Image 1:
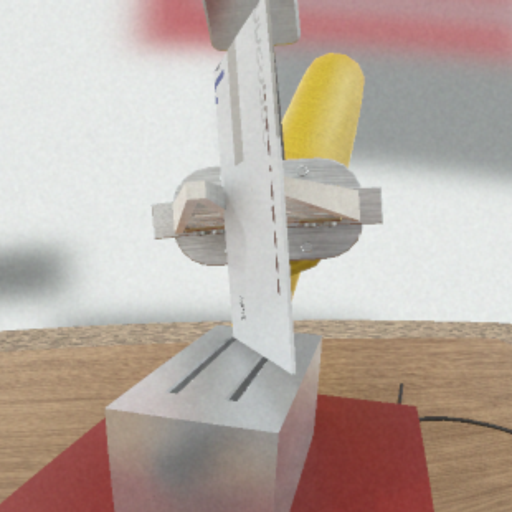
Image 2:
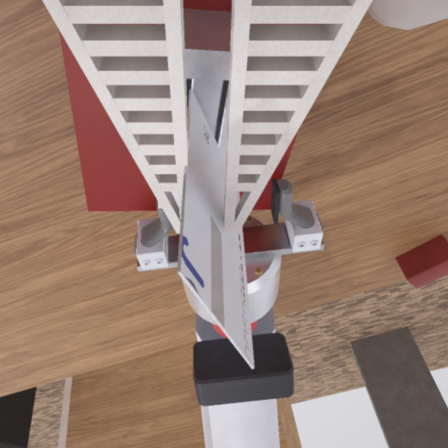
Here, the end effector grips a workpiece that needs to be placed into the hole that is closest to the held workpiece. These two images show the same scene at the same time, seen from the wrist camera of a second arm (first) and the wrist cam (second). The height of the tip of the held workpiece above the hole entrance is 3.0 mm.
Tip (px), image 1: x=258, y=352
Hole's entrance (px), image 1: x=259, y=363
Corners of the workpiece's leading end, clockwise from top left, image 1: x=234, y=338, x=237, y=337, x=293, y=373, x=289, y=373
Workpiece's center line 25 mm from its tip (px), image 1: x=252, y=258
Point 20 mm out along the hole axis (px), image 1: x=263, y=289
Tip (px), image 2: x=216, y=145
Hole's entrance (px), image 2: x=216, y=141
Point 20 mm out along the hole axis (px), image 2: x=223, y=172
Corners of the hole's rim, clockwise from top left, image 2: x=223, y=82, x=229, y=82, x=211, y=187, x=207, y=187
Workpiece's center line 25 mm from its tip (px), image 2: x=218, y=183
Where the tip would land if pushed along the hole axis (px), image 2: x=215, y=140
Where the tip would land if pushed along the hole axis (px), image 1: x=258, y=363
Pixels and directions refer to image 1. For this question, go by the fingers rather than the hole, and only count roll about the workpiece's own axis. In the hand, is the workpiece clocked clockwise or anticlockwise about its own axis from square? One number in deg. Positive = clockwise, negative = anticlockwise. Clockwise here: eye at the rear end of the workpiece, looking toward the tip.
-23
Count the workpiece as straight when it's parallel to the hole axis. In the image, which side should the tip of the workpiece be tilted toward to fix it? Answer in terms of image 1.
Left
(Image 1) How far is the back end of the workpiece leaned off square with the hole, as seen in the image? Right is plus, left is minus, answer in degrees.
-7°
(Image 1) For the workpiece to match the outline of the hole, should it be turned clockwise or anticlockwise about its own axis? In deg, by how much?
Clockwise, 29°
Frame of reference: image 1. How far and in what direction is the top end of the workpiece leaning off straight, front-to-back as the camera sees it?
4° away from the camera
